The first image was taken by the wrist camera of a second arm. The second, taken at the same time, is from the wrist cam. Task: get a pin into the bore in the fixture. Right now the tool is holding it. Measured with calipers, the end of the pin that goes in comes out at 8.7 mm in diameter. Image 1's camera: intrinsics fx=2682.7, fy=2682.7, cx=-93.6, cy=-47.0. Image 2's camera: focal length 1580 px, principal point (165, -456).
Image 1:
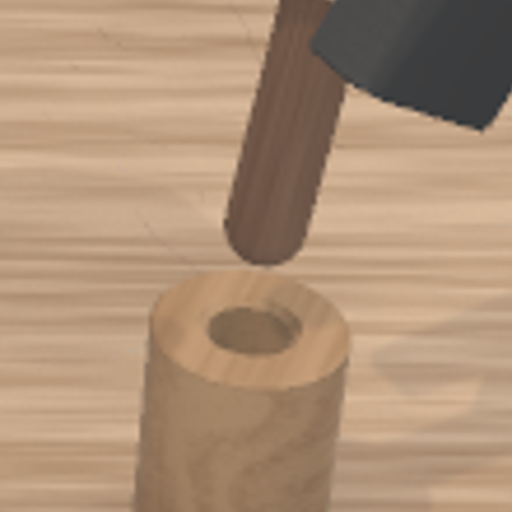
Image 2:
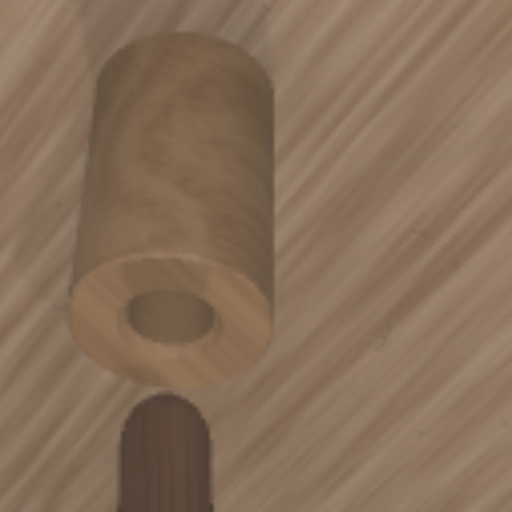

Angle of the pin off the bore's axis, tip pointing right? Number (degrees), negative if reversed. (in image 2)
-3
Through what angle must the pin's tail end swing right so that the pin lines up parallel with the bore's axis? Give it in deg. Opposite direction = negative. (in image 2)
-3
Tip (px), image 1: (257, 258)
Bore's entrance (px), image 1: (250, 325)
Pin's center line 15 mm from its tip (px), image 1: (288, 137)
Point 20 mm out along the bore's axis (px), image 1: (268, 164)
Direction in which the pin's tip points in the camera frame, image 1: [-0.16, 0.88, 0.46]
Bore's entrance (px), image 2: (169, 325)
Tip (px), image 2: (165, 405)
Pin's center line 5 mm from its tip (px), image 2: (165, 452)
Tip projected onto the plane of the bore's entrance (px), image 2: (170, 326)
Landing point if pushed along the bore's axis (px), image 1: (249, 325)
